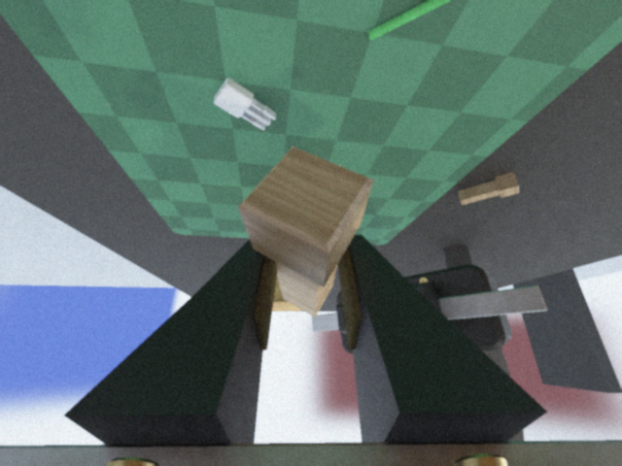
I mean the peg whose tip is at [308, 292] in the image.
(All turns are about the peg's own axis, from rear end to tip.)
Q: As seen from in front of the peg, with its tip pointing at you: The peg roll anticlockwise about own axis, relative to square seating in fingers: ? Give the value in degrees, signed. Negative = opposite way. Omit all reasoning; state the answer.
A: 30

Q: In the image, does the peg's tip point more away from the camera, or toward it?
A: away
